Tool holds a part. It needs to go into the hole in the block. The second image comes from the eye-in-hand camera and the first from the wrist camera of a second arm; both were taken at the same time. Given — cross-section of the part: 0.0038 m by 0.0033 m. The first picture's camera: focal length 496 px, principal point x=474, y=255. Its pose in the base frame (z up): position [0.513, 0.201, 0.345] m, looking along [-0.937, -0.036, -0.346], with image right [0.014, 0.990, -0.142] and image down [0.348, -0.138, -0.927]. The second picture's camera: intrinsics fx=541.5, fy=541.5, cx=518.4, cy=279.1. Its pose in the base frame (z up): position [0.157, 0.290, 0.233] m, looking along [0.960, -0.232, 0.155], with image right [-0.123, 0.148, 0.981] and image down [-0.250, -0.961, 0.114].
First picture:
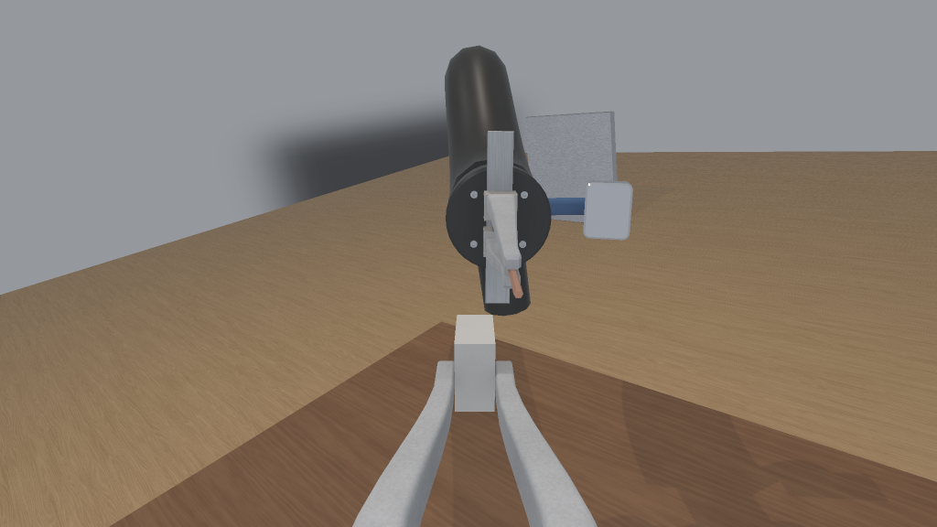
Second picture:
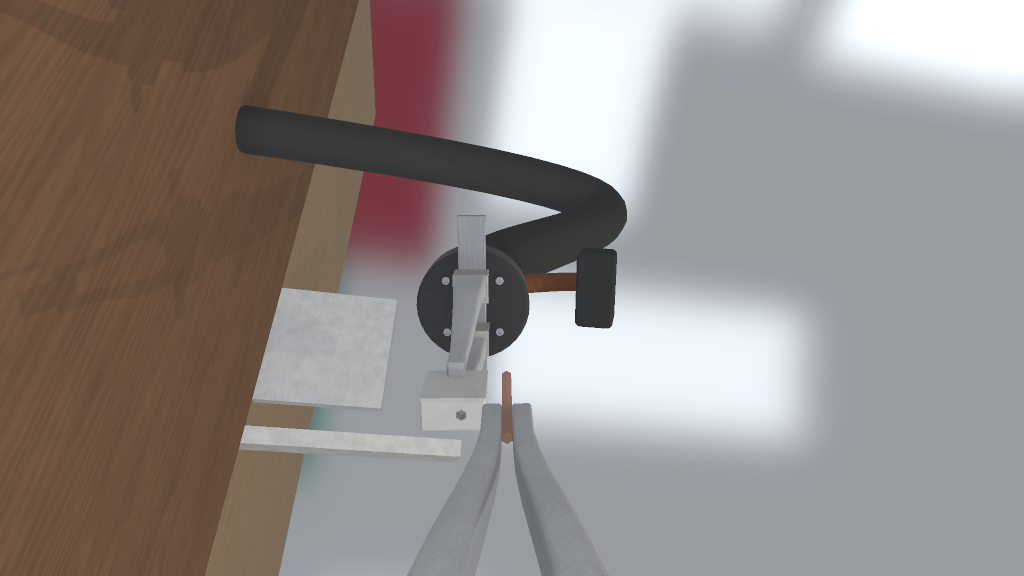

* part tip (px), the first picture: x=518, y=294
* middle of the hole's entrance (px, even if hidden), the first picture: x=475, y=336
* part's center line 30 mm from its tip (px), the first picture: x=512, y=271
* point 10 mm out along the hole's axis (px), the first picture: x=475, y=326
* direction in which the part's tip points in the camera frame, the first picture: [0.00, 0.25, -0.97]
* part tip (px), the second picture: x=506, y=375
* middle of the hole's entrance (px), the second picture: x=460, y=415
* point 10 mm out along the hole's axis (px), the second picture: x=458, y=429
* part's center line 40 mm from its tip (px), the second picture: x=507, y=429
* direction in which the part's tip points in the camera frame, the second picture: [-0.03, -0.24, 0.97]
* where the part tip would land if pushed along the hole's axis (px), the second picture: x=506, y=375
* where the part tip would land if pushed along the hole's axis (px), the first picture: x=518, y=294

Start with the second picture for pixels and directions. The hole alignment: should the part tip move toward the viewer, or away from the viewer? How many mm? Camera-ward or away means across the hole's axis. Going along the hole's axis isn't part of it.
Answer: away, 18 mm

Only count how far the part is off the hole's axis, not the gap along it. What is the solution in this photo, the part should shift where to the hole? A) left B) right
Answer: A

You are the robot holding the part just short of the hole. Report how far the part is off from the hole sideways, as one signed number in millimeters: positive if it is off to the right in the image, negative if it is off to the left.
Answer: +16 mm
